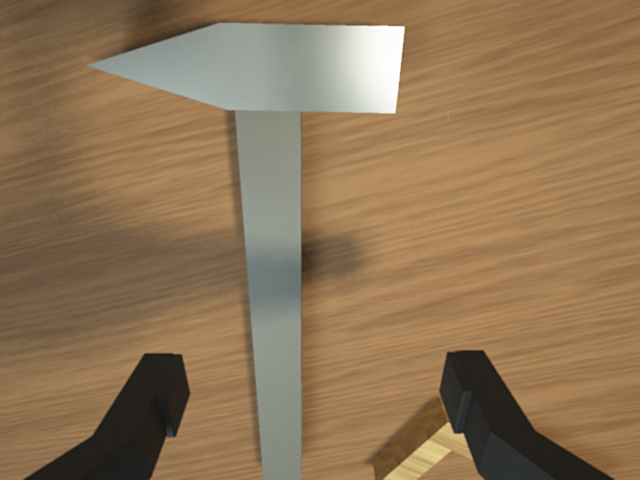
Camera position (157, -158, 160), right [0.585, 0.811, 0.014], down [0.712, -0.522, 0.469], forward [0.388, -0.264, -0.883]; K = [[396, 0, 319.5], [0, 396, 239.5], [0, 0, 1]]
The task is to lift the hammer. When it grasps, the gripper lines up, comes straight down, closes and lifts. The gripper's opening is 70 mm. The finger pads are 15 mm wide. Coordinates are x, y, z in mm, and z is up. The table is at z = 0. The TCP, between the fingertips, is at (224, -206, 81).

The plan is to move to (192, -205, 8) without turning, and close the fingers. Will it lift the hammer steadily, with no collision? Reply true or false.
true

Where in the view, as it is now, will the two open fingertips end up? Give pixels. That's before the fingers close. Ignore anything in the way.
(182, 188) and (356, 188)

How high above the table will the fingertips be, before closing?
8 mm
